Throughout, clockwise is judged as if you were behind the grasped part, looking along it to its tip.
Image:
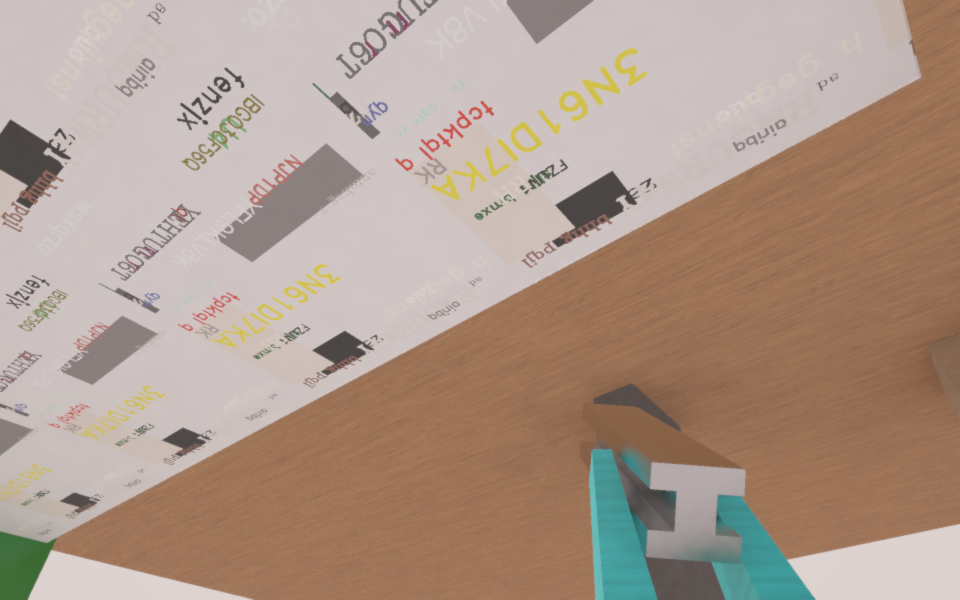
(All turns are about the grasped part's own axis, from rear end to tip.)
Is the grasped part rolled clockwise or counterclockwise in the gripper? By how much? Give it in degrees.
clockwise, 6°

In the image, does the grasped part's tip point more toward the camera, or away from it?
away
